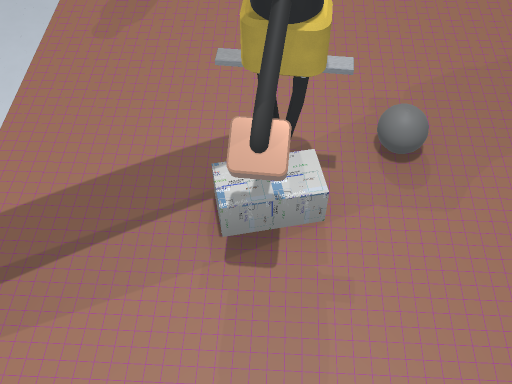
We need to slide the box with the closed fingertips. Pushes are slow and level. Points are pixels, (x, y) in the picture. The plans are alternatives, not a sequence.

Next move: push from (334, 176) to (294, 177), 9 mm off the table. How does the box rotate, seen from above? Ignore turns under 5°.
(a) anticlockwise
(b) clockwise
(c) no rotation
a

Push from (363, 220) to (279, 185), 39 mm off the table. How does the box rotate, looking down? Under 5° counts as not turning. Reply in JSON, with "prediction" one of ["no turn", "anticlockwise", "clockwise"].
{"prediction": "anticlockwise"}

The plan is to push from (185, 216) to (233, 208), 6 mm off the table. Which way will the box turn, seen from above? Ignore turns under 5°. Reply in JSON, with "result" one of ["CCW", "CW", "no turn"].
{"result": "no turn"}

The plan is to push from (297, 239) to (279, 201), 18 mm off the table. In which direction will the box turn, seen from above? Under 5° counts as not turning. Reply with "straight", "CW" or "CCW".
CCW

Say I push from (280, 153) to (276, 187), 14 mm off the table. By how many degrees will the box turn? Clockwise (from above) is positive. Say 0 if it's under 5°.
18

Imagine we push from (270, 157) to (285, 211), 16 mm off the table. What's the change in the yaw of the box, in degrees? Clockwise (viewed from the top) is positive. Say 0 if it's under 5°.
44
